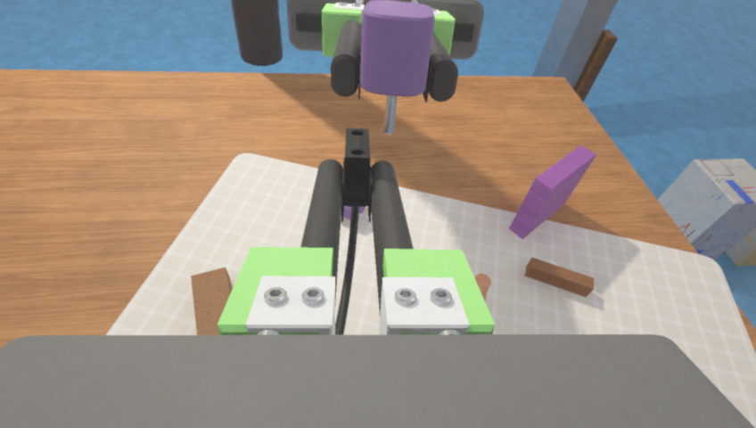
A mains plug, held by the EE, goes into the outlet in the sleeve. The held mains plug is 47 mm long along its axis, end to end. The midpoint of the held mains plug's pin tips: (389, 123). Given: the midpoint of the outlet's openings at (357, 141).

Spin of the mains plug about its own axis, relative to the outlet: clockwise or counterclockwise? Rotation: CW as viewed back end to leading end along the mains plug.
Clockwise
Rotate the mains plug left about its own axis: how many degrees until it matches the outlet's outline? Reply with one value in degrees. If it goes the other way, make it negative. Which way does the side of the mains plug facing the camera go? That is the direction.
-5.7
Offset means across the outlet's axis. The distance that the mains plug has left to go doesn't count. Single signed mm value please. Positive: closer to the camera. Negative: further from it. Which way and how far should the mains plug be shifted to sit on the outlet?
11
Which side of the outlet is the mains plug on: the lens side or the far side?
the far side
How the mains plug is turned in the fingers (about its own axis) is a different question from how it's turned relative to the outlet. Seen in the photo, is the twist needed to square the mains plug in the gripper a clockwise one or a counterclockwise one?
It's a counterclockwise twist.
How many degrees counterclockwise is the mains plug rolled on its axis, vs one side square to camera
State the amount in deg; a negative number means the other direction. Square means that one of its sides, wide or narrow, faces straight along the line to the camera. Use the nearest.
0.2
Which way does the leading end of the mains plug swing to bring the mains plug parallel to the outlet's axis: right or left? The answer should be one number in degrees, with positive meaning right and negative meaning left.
0.5
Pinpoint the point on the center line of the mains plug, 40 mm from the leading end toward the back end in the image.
(397, 27)
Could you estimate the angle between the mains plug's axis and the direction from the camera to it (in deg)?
66.8 degrees
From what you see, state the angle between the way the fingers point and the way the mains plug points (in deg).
91.3 degrees
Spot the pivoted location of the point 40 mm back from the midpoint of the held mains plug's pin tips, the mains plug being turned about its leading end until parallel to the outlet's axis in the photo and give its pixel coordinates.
(396, 26)
